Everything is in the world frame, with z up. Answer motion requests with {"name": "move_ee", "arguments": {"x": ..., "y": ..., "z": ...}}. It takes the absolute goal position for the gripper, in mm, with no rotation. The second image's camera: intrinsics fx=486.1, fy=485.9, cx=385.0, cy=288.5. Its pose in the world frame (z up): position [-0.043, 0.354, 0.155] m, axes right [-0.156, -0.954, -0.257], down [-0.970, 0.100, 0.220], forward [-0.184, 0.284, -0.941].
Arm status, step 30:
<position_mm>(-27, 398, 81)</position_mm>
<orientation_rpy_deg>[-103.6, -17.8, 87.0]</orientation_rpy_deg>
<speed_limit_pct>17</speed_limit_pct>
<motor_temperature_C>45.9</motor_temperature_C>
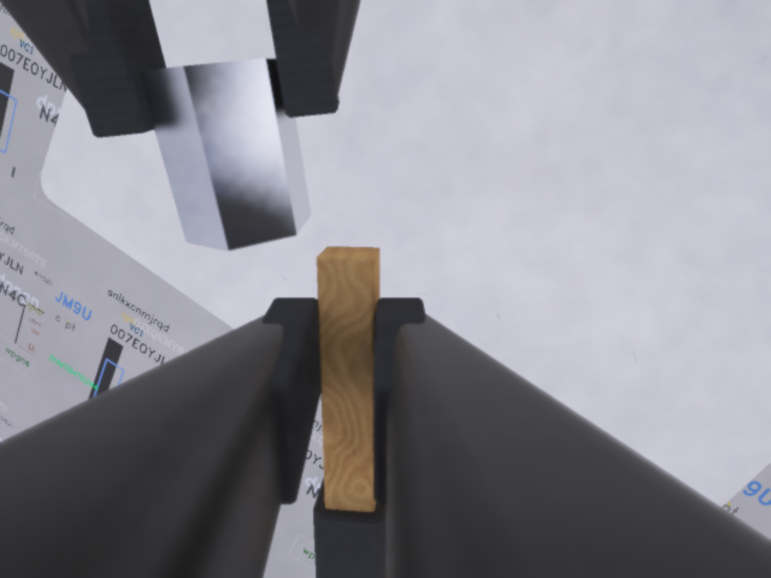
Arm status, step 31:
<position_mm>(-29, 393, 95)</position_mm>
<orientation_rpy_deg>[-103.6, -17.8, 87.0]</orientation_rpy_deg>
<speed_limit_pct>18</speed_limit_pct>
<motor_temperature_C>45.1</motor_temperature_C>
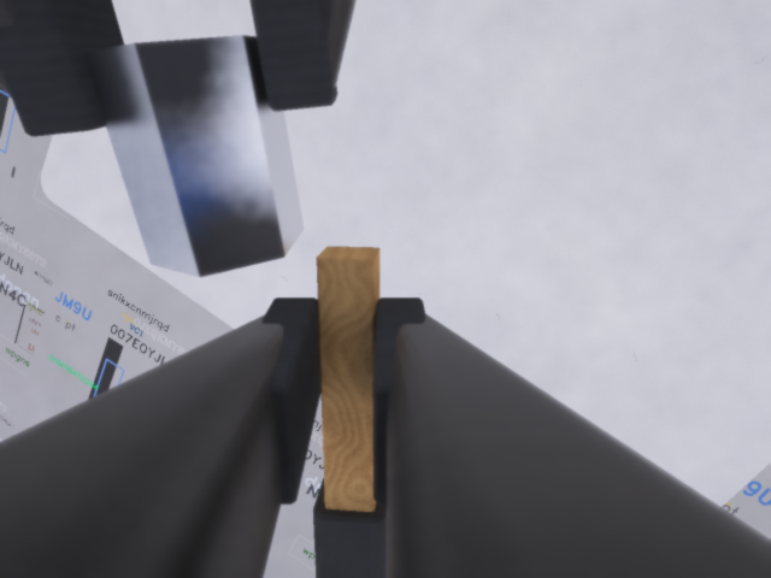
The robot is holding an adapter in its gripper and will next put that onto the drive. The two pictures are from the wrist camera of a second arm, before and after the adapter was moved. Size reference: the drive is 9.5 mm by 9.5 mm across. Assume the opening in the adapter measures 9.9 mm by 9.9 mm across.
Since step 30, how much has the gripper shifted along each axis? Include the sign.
(-2, -5, 14)
